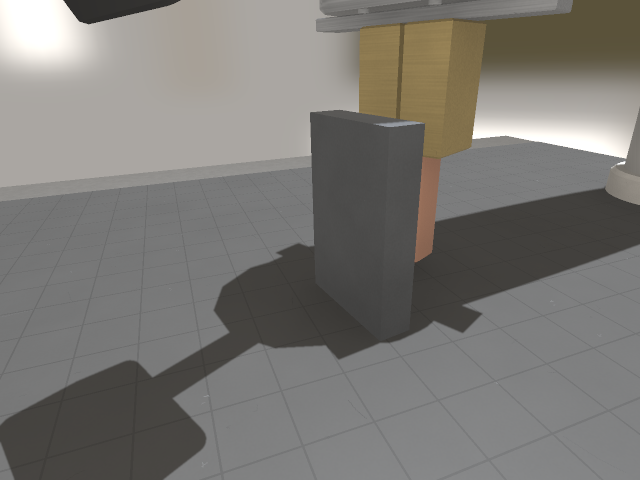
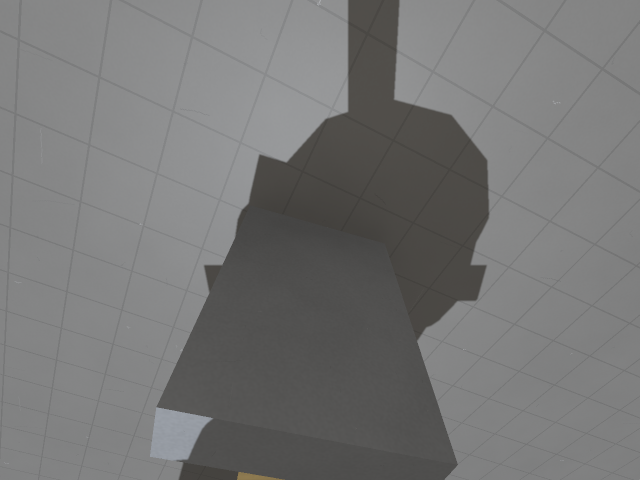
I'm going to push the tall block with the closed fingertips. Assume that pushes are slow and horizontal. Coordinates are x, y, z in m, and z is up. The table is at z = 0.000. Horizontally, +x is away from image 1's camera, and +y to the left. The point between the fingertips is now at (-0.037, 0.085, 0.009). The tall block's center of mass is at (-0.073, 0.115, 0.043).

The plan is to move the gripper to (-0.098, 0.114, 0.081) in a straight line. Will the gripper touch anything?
Yes.

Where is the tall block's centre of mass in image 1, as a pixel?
(358, 219)
